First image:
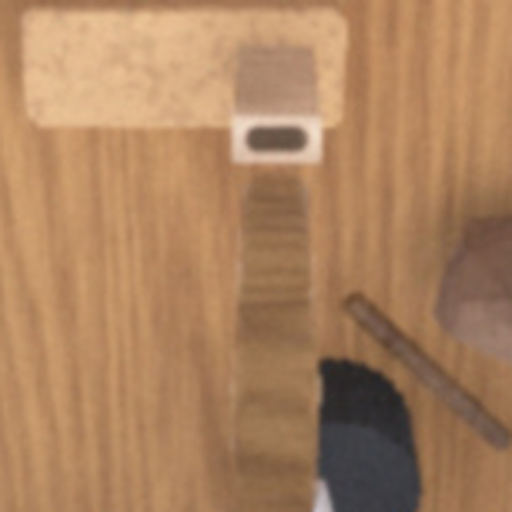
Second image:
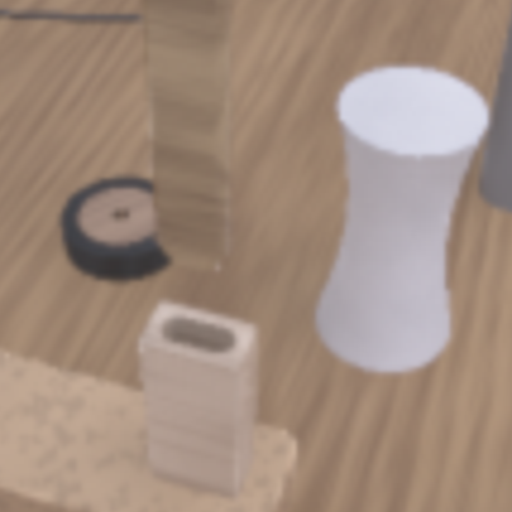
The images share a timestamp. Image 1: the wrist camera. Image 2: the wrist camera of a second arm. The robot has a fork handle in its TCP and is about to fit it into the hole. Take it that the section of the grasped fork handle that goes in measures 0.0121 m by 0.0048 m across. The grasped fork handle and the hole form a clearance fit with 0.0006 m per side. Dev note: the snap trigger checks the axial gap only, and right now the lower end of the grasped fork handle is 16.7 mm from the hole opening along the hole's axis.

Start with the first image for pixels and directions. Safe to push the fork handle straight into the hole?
Yes. It's lined up and straight, so push it straight in.
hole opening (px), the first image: (276, 139)
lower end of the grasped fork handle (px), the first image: (275, 180)
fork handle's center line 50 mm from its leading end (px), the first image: (275, 346)
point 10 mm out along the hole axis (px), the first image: (276, 162)
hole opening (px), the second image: (198, 334)
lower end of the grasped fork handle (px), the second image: (194, 261)
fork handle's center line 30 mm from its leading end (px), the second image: (189, 101)
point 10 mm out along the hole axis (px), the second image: (197, 292)
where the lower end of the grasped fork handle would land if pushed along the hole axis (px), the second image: (196, 334)
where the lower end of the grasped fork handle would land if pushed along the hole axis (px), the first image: (275, 139)
